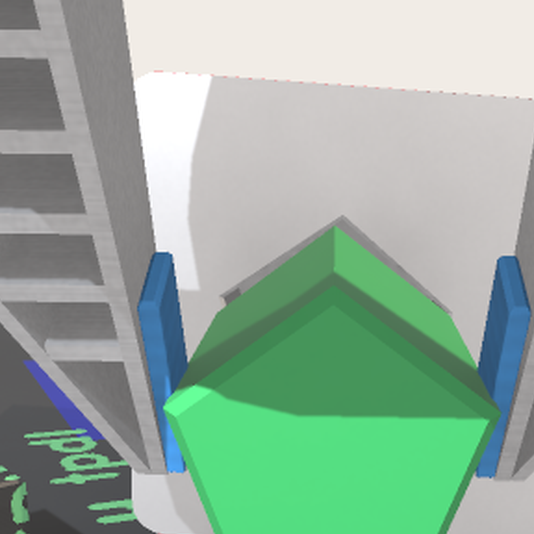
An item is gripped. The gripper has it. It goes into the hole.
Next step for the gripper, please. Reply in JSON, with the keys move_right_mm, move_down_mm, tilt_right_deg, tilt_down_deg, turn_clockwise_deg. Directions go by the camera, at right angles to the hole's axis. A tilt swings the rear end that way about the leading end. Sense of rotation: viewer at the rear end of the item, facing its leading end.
{"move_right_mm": 0.0, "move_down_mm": -0.1, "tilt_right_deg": 0, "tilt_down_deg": -2, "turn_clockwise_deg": 3}
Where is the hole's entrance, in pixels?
(333, 342)
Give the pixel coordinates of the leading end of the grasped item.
(332, 349)
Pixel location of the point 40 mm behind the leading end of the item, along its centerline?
(330, 455)
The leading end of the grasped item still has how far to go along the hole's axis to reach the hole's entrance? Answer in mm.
Can't tell exactly when looking along the axis: about 1 to 15 mm. A look from the side would help.
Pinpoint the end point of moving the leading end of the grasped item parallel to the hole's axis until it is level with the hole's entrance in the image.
(332, 343)
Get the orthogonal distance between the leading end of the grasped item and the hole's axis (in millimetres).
0.1 mm
